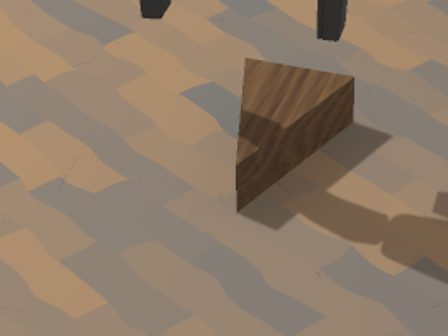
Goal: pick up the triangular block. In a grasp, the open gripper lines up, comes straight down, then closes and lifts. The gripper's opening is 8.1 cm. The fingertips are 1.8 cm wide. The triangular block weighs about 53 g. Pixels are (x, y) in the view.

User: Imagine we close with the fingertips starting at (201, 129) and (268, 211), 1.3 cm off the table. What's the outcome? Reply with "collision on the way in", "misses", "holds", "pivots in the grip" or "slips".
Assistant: holds
